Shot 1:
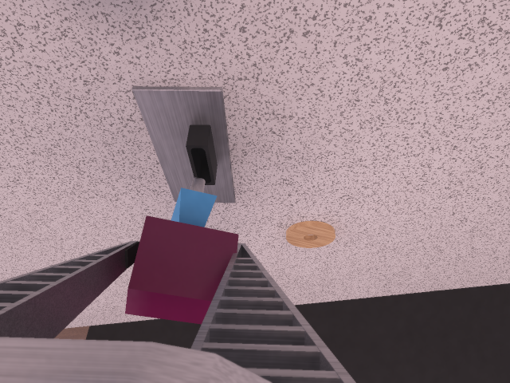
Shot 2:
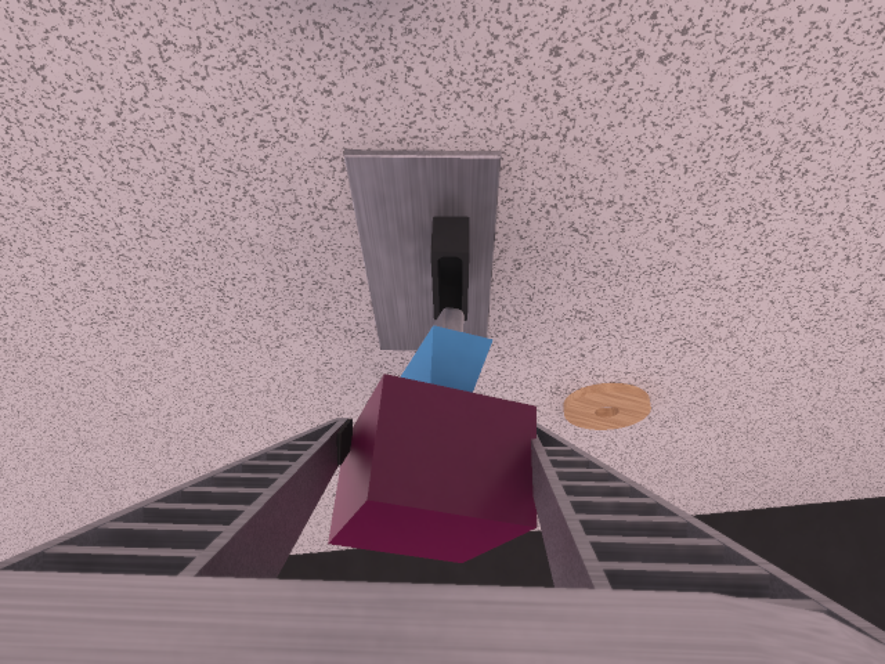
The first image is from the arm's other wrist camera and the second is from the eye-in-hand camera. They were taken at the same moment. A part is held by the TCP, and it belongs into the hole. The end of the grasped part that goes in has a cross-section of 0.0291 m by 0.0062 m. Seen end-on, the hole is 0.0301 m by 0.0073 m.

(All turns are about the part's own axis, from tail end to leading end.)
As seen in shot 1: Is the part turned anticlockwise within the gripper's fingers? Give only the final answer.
No
